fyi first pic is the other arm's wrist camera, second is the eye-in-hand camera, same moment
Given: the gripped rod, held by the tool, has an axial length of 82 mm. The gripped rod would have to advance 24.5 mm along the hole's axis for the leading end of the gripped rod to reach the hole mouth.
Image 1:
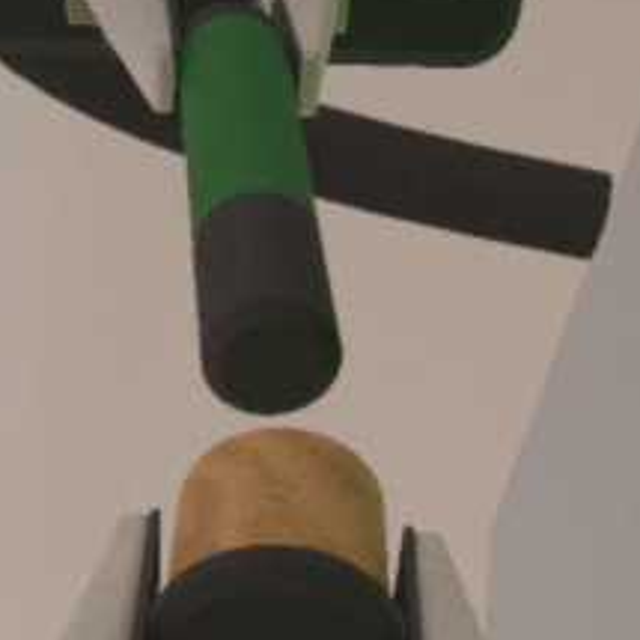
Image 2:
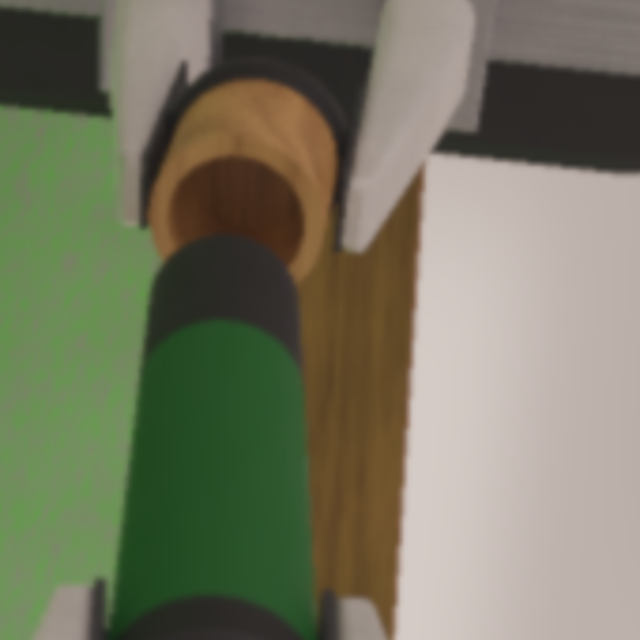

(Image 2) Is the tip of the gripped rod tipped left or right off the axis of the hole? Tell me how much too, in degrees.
5° left

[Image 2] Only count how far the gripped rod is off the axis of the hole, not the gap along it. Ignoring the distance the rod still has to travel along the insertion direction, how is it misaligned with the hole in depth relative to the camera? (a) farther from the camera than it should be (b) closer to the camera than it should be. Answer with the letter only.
b

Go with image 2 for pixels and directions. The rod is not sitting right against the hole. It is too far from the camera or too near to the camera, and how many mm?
Too near to the camera, by 2.3 mm.

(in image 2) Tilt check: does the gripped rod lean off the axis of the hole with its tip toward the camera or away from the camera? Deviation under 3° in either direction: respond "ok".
Away

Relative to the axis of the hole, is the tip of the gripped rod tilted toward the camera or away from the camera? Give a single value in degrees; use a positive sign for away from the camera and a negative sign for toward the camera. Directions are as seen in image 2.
6
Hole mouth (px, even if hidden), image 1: [281, 514]
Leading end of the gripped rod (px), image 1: [273, 369]
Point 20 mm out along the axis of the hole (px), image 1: [285, 406]
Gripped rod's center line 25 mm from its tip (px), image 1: [257, 250]
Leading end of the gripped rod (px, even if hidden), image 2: [224, 301]
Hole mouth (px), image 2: [236, 223]
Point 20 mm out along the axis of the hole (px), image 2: [213, 297]
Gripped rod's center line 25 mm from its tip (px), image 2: [220, 400]
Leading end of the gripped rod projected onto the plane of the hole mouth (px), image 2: [250, 208]
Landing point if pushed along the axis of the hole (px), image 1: [266, 497]
